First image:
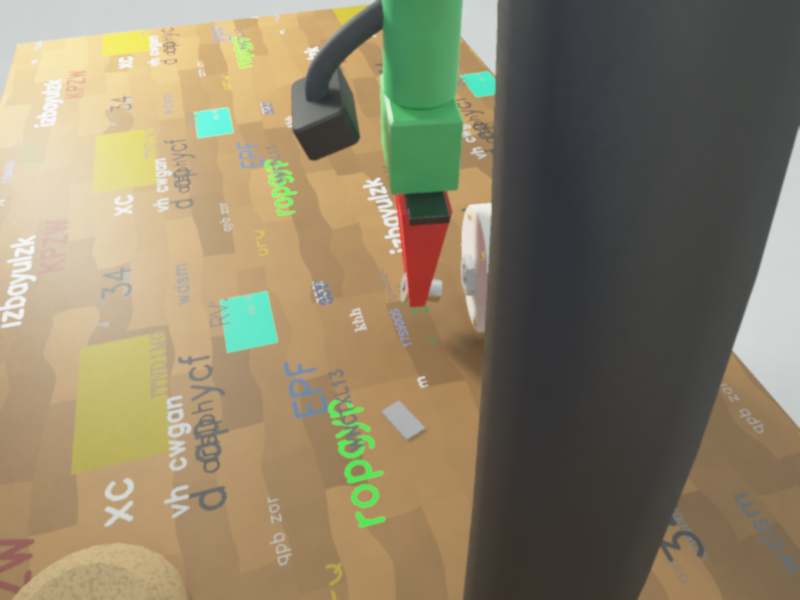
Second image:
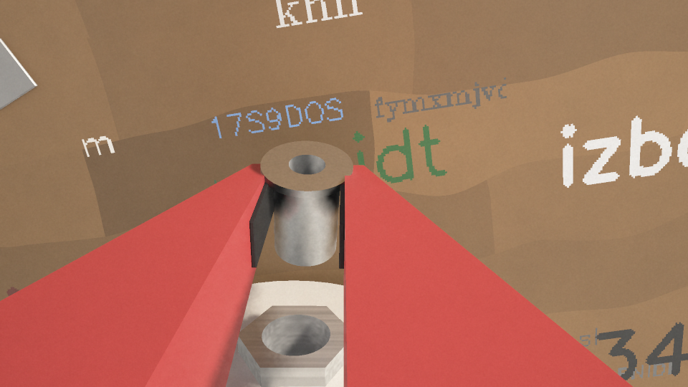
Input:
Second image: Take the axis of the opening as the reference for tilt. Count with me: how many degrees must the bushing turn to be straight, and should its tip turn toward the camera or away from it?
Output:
15 degrees, toward the camera.
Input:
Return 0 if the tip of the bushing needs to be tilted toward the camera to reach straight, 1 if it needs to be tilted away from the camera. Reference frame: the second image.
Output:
0
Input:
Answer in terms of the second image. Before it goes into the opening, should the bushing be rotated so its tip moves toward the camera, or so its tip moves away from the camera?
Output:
It should be rotated so its tip moves toward the camera.
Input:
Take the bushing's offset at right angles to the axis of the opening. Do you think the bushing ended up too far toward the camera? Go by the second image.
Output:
No
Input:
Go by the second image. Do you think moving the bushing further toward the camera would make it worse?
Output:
No
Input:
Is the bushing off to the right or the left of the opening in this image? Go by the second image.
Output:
The right
